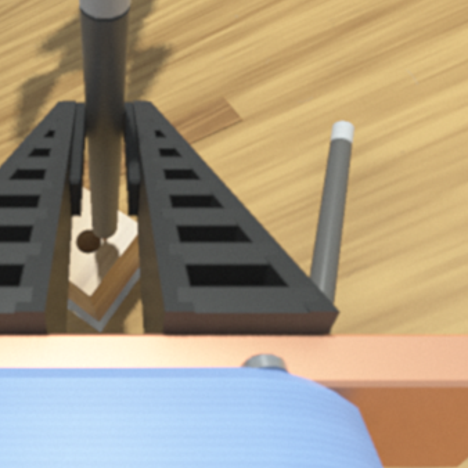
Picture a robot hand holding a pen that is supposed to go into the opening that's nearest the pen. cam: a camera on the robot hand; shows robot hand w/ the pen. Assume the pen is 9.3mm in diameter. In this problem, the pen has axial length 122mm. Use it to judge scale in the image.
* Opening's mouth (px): (88, 241)
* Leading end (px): (104, 240)
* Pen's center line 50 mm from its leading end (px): (104, 173)
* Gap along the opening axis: 0.2 mm
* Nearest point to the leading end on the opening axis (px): (88, 241)
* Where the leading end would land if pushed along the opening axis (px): (104, 240)

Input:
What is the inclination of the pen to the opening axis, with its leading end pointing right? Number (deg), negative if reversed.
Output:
-4

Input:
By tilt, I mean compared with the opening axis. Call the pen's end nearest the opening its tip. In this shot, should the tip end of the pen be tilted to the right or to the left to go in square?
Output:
It should be tilted to the right.

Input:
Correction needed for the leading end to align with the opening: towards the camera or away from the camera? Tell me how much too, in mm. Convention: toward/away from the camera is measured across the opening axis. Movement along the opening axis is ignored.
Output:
Away, 1.4 mm
